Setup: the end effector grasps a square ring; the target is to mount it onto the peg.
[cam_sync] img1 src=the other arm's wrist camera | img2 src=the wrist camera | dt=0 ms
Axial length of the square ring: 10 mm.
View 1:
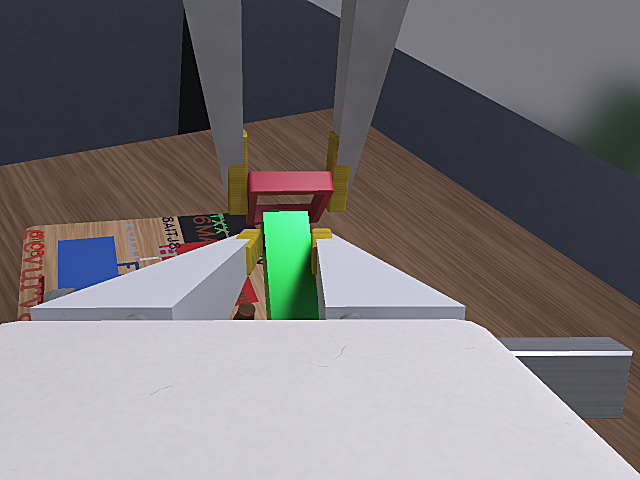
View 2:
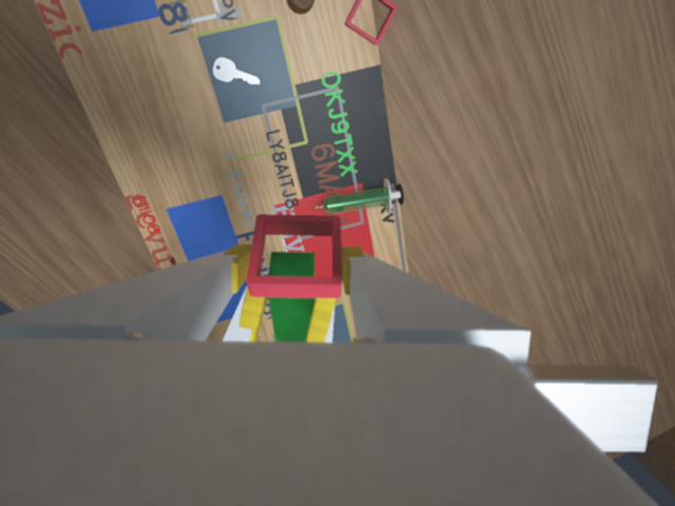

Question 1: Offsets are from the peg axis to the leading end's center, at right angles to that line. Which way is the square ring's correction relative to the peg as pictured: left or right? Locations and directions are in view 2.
Left

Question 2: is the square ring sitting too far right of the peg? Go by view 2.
yes

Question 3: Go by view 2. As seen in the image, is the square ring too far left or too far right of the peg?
Too far right
